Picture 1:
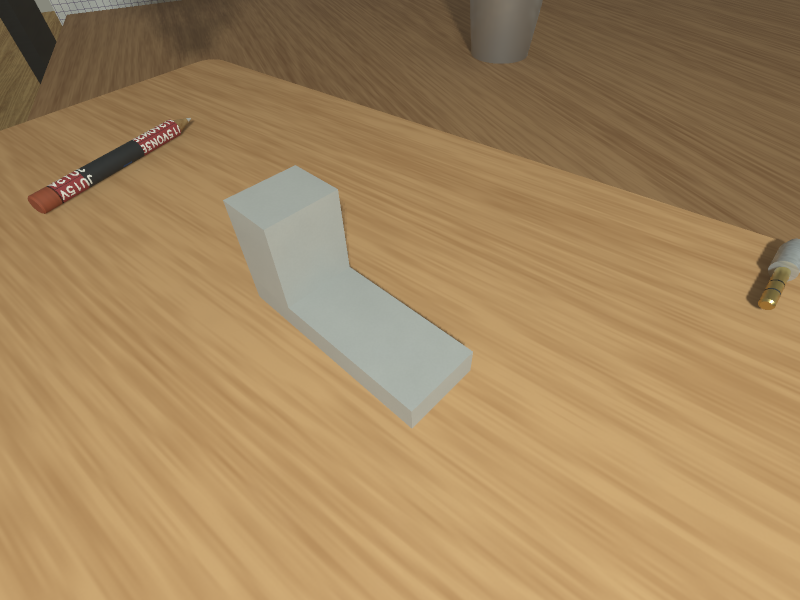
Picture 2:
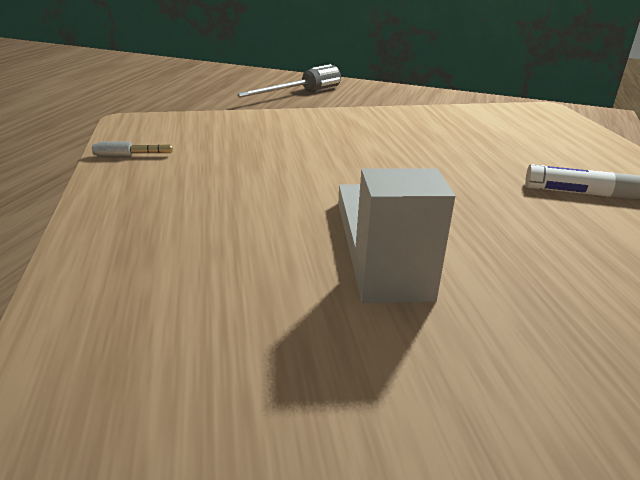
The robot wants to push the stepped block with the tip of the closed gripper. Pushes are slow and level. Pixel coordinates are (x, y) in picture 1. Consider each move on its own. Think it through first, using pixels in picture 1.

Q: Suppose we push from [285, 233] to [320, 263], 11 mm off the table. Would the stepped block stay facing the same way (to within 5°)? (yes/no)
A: Center of mass: [324, 280]
Looking along the push, its line passes 10 mm left of the center of mass.
Pushing on the left turns it clockwise.
Answer: no

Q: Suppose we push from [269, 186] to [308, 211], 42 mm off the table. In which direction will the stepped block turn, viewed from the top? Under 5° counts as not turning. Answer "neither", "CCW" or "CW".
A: Center of mass: [324, 280]
Looking along the push, its line passes 11 mm left of the center of mass.
Pushing on the left turns it clockwise.
Answer: CW

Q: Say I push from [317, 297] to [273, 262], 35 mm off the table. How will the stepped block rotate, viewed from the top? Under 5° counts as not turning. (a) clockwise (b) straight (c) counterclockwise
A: Center of mass: [324, 280]
Looking along the push, its line passes 16 mm left of the center of mass.
Pushing on the left turns it clockwise.
Answer: a

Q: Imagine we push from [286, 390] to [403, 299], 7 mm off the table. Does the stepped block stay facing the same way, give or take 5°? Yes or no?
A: Center of mass: [324, 280]
Looking along the push, its line passes 25 mm right of the center of mass.
Pushing on the right turns it counterclockwise.
Answer: No

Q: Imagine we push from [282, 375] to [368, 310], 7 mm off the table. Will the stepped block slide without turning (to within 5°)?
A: Center of mass: [324, 280]
Looking along the push, its line passes 18 mm right of the center of mass.
Pushing on the right turns it counterclockwise.
Answer: No.
